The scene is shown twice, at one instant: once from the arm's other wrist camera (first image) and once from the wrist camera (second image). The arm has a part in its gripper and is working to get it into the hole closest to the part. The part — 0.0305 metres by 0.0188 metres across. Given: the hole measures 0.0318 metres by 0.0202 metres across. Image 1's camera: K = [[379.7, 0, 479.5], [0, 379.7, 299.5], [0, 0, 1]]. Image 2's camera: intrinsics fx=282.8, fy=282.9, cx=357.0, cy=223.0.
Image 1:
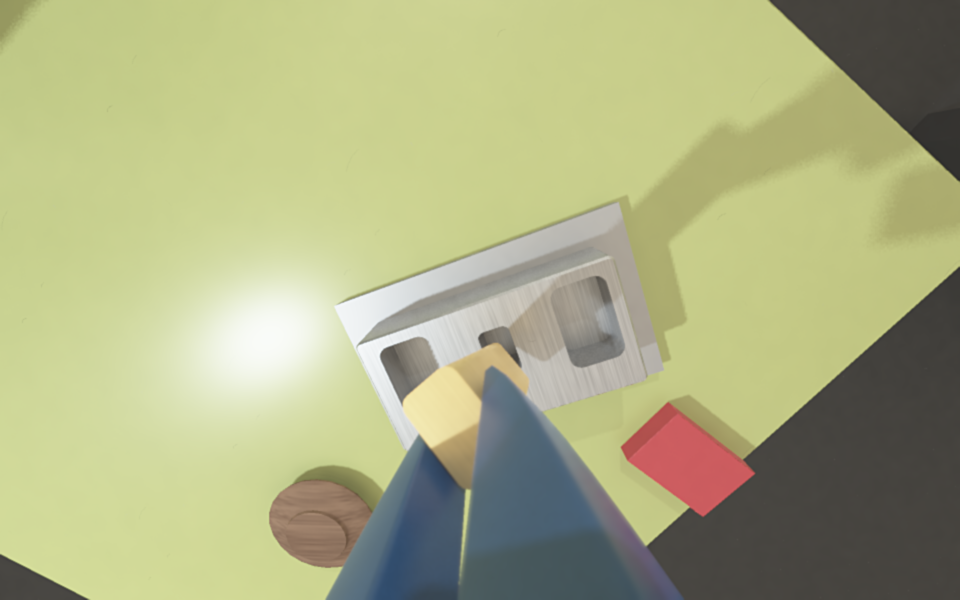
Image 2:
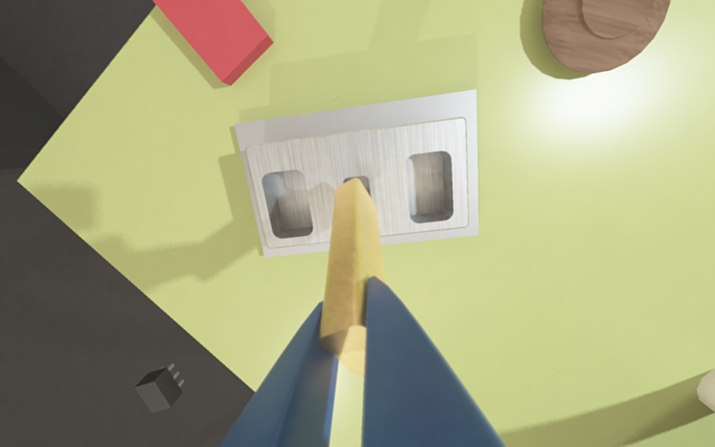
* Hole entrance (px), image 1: [500, 352]
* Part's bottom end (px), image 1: [501, 371]
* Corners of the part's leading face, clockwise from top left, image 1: [471, 361], [496, 340], [532, 382], [506, 403]
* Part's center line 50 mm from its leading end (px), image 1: [489, 386]
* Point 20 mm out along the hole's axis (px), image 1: [500, 366]
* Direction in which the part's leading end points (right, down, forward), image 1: [0.16, 0.05, 0.99]
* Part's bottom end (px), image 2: [356, 199]
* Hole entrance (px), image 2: [357, 197]
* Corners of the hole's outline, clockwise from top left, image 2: [342, 178], [368, 175], [372, 215], [347, 218]
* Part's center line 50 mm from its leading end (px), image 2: [357, 244]
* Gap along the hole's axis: 23 mm
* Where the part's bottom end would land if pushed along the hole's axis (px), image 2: [357, 194]
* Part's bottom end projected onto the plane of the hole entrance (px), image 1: [501, 355]
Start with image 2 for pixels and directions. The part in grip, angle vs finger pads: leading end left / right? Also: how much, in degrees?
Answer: Right, 7°
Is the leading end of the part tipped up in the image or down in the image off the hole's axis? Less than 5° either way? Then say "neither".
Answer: Up
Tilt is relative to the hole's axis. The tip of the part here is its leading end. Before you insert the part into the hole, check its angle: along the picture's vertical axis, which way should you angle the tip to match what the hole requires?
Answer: Down
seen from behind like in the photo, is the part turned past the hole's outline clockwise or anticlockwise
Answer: anticlockwise
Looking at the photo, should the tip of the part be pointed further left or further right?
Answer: It should be pointed further right.
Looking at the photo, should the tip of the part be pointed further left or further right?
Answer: It should be pointed further right.
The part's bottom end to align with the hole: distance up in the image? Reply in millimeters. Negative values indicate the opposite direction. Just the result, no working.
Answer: -2
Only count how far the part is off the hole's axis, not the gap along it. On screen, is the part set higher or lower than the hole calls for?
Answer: higher
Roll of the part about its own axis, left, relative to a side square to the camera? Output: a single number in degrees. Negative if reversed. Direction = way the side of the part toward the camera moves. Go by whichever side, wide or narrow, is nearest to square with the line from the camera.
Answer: 29
